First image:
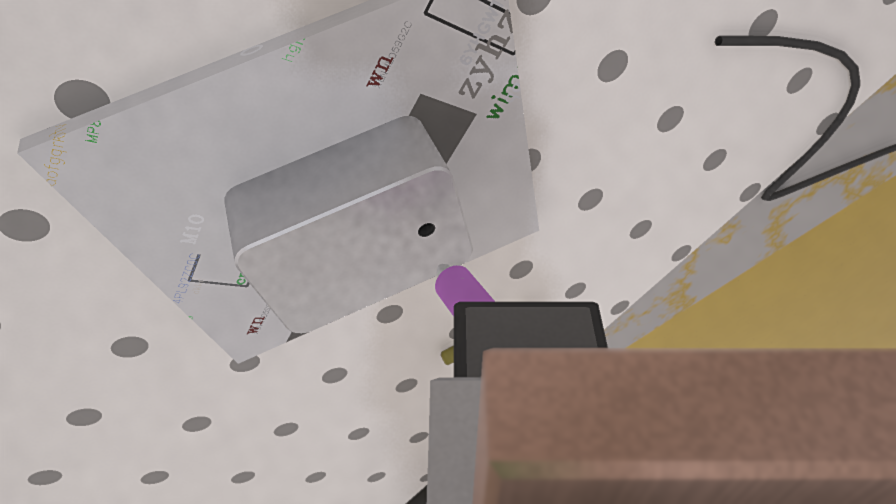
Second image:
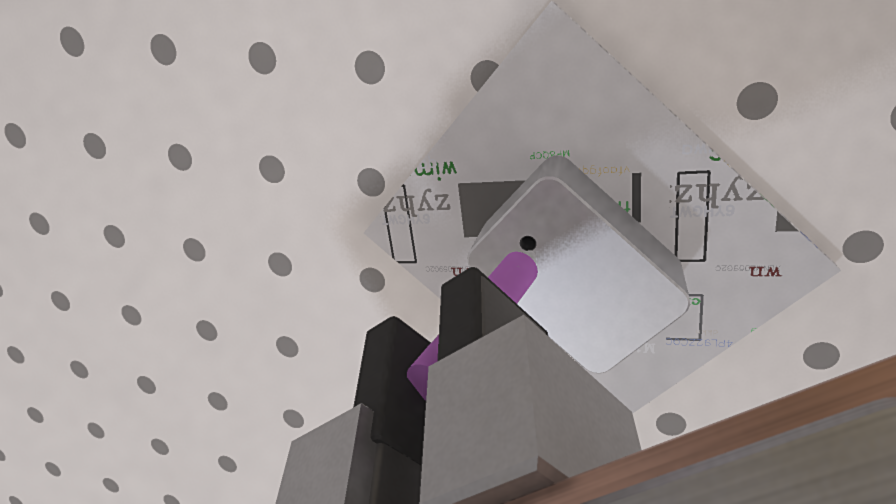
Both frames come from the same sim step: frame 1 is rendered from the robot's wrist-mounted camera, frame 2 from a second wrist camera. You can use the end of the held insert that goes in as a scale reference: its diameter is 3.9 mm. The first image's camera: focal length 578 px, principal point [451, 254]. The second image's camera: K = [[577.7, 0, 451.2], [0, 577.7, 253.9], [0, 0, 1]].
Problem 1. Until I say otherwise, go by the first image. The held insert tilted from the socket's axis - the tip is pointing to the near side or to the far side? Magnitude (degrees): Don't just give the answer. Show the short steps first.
Tip at [441, 267]
10 mm back along its center line: [458, 289]
If it were straight, that would be at [456, 299]
The difference has a component of 6.4 px to the near side
At about 2.69 px/mm, that's 6.4 / 2.69 = 2.4 mm
Its back end leans asin(2.4 / 10) = 14° that way, so its tip points to the far side
So: 14° to the far side
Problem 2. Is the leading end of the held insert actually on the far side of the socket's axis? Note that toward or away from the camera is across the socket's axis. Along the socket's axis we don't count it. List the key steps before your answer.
The first image: tip at [441, 267], socket at [426, 230]
The second image: tip at [531, 254], socket at [528, 243]
Let g be the gap along the axis, d the offset away from the first image's camera, and s the offset to the right in the first image
s ≈ -0.8 mm
In the first image it looks 9.2 mm out along the axis: 0.73 g + 0.68 d = 9.2
In the second image it looks 2.2 mm out along the axis: 0.4 g - 0.86 d - 0.31 s = 2.2
Solving: g = 10.3 mm, d = 2.5 mm
So: yes
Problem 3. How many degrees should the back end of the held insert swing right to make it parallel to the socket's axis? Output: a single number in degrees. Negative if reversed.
-7
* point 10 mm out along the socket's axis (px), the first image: [441, 259]
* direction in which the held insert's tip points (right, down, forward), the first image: [-0.39, -0.46, 0.79]
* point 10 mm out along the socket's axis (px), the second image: [522, 259]
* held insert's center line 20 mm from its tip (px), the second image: [496, 297]
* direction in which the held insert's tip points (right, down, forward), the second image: [0.48, -0.47, 0.74]
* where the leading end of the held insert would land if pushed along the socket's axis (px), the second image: [536, 238]
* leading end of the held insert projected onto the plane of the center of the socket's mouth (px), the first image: [426, 238]
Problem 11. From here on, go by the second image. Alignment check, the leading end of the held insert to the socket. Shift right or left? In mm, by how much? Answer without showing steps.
1.7 mm left
